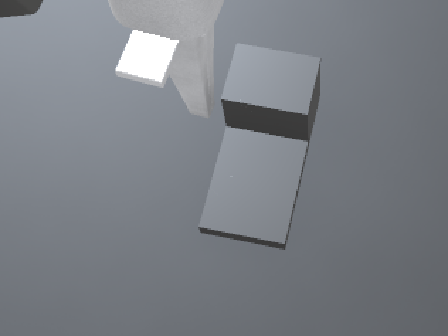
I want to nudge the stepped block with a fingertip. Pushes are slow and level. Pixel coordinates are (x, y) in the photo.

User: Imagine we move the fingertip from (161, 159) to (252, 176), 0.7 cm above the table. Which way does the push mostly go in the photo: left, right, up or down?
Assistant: right

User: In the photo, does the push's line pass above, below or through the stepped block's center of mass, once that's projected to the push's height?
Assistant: Below it

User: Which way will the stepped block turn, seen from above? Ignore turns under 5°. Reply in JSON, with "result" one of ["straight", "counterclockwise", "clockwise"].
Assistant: {"result": "counterclockwise"}
